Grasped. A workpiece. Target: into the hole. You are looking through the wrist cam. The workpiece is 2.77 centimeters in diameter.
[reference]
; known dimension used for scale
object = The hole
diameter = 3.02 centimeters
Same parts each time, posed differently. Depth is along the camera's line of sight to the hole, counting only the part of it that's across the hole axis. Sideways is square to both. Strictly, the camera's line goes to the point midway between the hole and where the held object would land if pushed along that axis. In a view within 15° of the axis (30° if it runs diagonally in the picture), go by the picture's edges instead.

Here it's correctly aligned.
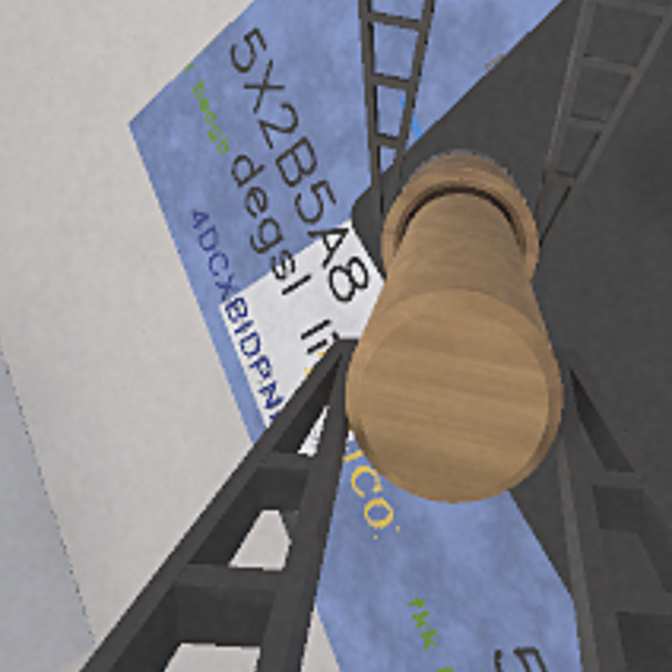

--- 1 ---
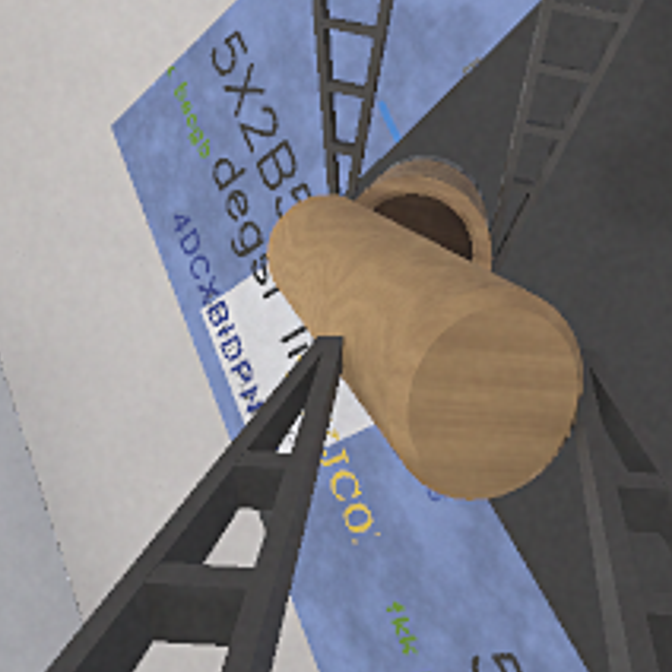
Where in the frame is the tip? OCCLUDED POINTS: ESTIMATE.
(323, 250)

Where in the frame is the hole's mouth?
(412, 254)

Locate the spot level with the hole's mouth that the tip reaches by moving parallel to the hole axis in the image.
(328, 244)

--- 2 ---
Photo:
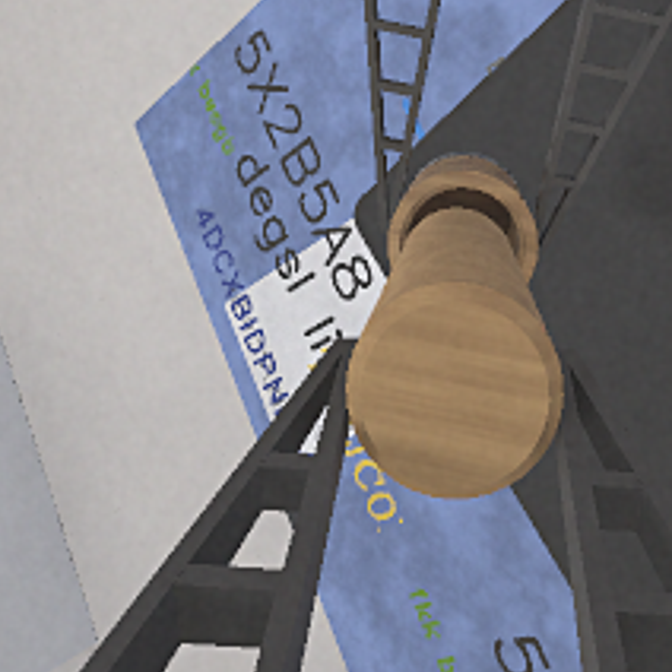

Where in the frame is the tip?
(457, 262)

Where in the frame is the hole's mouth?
(462, 245)

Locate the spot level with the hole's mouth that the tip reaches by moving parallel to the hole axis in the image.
(457, 253)

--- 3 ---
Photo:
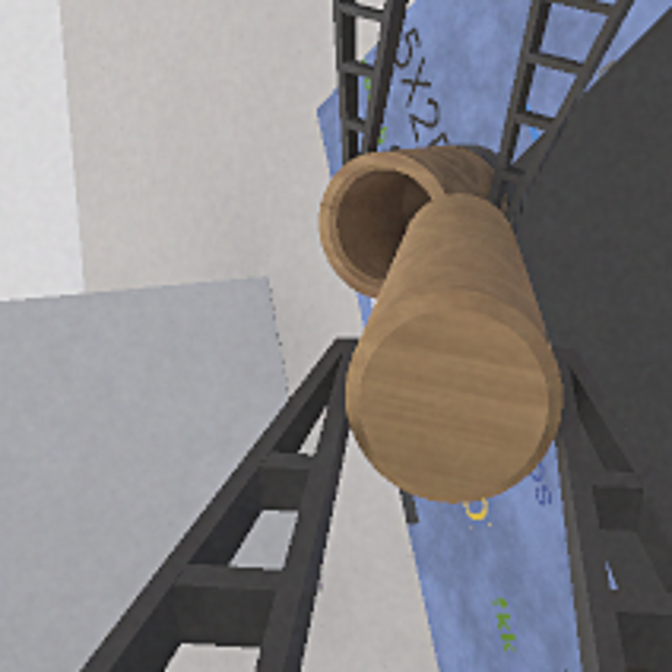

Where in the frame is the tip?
(459, 248)

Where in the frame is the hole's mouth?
(383, 226)

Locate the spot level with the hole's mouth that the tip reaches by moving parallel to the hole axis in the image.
(467, 245)

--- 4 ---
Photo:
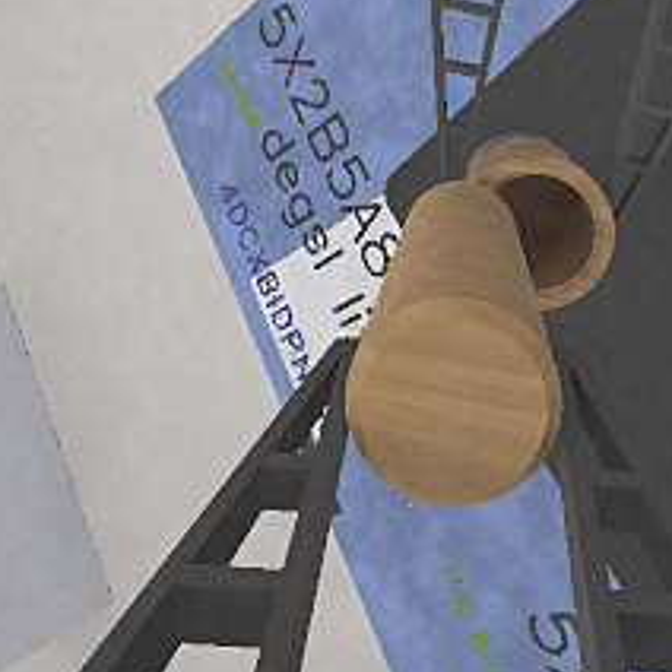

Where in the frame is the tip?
(460, 235)

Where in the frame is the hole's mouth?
(535, 234)

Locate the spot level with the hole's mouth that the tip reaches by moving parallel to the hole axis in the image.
(460, 231)

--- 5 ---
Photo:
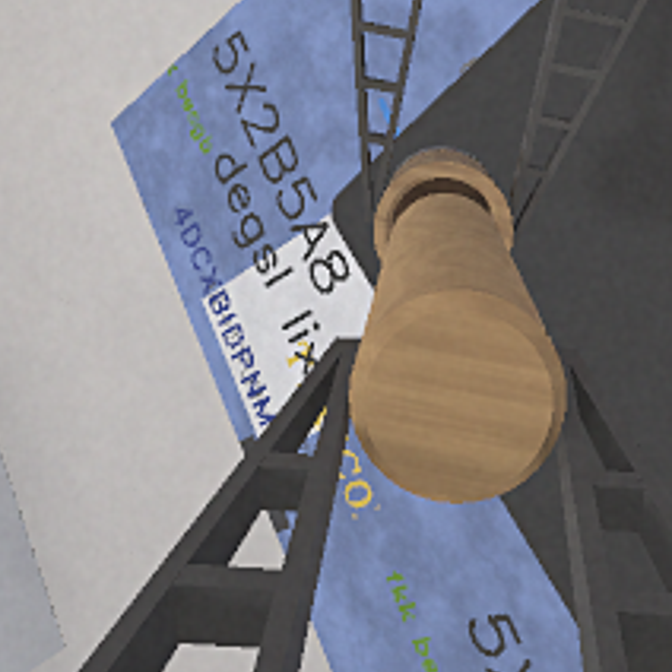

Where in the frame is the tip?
(444, 247)

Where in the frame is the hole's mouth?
(443, 231)

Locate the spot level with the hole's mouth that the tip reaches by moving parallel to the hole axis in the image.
(443, 228)
